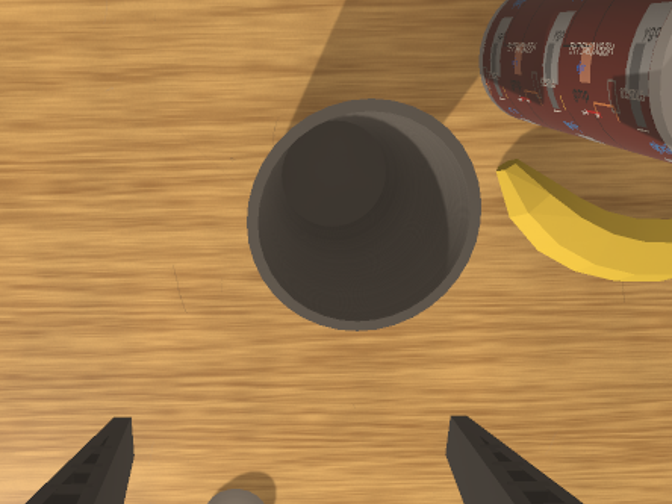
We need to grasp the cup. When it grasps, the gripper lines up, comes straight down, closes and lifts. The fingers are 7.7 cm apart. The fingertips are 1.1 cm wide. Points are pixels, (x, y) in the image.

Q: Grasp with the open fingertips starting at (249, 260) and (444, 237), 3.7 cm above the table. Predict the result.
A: It's held firmly, and lifts cleanly.
